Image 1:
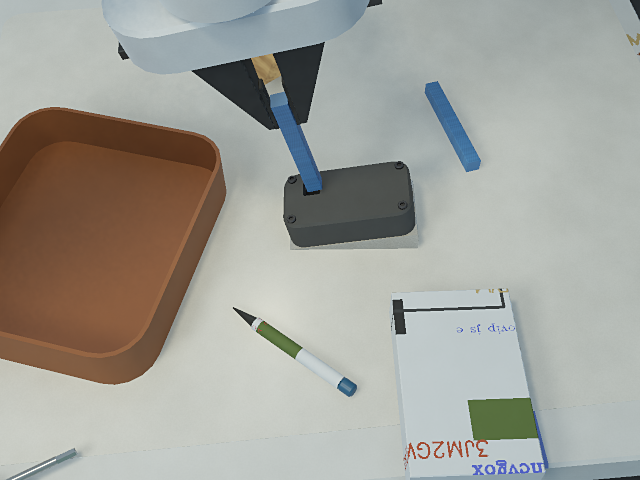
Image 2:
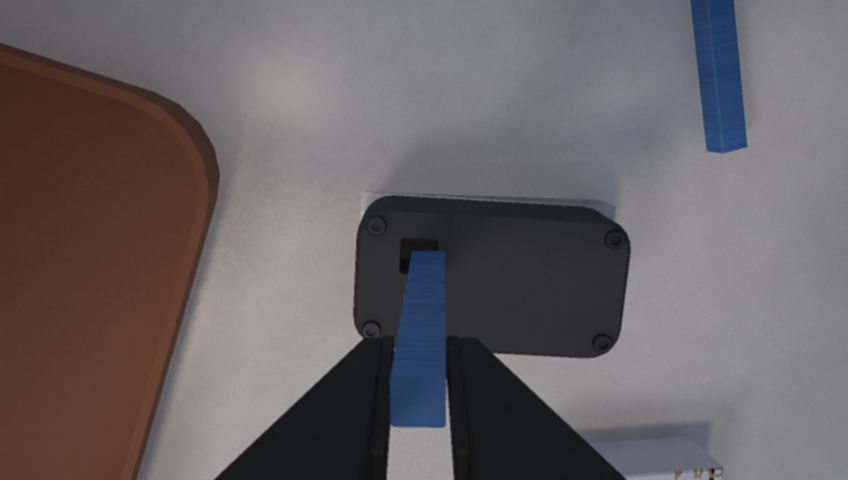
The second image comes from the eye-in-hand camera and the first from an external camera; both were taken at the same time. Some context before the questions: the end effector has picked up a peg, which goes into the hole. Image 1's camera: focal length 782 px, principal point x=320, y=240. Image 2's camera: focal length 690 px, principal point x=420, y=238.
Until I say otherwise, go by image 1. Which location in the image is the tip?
x=314, y=184
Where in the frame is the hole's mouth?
x=311, y=188
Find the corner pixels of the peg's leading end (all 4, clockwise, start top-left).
x=306, y=180, x=321, y=176, x=322, y=189, x=307, y=192
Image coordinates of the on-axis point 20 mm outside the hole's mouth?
x=304, y=166
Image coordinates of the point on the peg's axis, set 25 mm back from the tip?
x=303, y=159
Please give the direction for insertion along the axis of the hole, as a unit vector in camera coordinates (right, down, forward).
[0.20, 0.57, 0.80]
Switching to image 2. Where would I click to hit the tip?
x=428, y=267
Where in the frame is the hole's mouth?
x=418, y=256
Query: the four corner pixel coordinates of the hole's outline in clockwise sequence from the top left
x=400, y=237, x=438, y=239, x=436, y=276, x=398, y=273
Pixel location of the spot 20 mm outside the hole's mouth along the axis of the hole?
x=419, y=274
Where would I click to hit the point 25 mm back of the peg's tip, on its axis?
x=426, y=298
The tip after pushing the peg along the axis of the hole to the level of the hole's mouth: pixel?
x=428, y=263
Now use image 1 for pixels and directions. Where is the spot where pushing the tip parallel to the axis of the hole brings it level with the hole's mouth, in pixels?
x=316, y=189
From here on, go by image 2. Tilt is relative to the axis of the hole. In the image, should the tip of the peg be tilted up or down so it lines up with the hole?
down
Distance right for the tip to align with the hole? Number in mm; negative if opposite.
-2.7
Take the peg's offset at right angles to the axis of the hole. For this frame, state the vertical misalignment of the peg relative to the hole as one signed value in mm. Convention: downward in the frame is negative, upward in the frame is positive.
-1.8 mm
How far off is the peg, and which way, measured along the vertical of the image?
1.8 mm toward the bottom
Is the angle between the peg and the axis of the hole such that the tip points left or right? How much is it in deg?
3° right
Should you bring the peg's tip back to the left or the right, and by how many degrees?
The left, 3°
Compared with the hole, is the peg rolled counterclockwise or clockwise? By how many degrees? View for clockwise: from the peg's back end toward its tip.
4° counterclockwise
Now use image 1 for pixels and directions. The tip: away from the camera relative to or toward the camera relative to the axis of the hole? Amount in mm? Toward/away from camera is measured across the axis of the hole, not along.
2.3 mm toward
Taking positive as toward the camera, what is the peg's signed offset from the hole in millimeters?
+2.3 mm
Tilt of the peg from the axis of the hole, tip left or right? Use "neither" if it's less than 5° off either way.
neither
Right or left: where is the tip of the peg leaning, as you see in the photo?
right
